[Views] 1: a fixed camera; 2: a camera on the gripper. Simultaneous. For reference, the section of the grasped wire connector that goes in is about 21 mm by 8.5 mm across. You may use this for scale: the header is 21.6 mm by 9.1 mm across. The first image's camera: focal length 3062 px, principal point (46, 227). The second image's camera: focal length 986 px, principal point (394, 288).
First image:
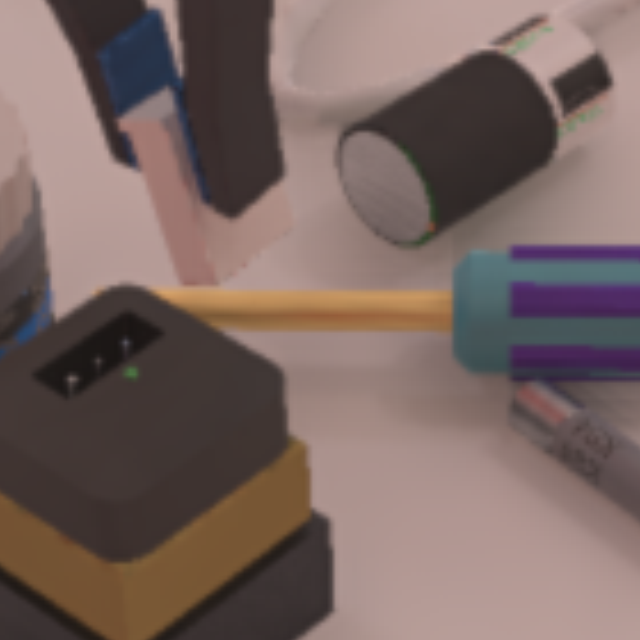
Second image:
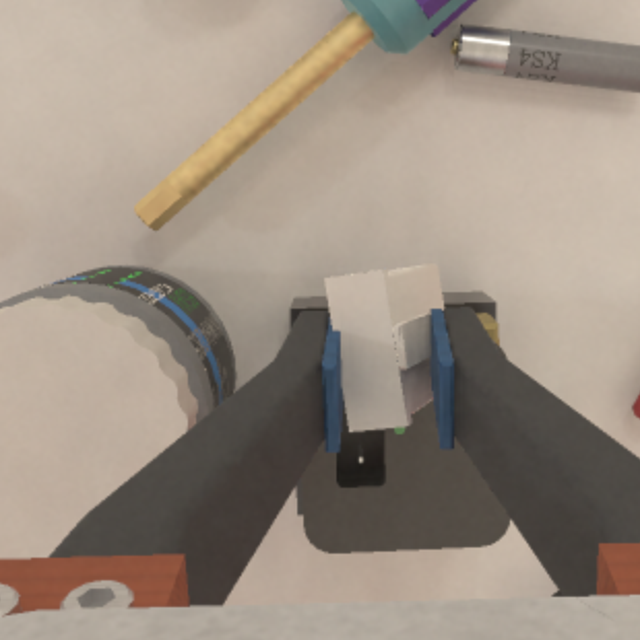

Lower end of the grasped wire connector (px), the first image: (238, 255)
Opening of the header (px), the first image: (98, 354)
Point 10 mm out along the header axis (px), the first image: (93, 305)
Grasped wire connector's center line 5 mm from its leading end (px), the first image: (229, 226)
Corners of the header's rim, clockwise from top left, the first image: (28, 375), (126, 308), (167, 332), (68, 400)
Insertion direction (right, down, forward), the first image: [0.08, 0.78, 0.61]
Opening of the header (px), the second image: (360, 430)
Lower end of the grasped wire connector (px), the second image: (423, 327)
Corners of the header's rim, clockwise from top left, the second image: (333, 374), (383, 372), (386, 486), (337, 488)
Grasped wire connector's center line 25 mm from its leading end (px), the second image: (374, 348)
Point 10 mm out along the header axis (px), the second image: (361, 444)
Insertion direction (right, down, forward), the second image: [-0.06, -0.11, 0.99]
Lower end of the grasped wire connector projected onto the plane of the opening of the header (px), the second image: (417, 316)
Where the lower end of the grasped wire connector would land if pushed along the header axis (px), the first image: (242, 319)

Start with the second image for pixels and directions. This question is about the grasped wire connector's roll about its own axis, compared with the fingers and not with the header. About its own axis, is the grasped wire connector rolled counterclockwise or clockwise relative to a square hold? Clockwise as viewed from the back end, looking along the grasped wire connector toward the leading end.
Counterclockwise

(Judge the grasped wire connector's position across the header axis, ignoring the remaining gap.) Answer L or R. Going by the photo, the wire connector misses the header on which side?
R

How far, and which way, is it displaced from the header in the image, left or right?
11 mm right

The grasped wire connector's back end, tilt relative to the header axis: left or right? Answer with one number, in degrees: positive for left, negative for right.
21

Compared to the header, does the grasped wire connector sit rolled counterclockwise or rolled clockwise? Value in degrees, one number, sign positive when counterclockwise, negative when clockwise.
8

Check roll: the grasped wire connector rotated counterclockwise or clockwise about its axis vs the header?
Counterclockwise

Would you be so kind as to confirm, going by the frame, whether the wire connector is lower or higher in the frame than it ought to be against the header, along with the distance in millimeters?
Higher, 21 mm

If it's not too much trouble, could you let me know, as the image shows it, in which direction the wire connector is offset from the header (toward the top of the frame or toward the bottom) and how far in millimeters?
Toward the top of the frame, 21 mm

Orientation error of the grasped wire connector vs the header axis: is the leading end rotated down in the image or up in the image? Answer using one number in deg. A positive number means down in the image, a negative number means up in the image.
1

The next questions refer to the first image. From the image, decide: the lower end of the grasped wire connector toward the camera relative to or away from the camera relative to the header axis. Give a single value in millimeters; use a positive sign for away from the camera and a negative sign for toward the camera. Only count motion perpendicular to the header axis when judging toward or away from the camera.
6
